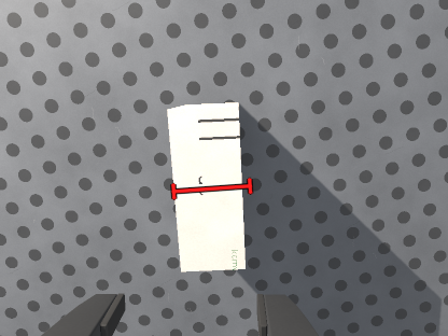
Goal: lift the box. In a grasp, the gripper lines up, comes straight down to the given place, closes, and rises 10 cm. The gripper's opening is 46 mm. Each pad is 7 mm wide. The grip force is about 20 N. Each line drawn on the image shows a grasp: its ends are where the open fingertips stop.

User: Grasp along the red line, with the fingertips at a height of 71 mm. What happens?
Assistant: It's held firmly, and lifts cleanly.
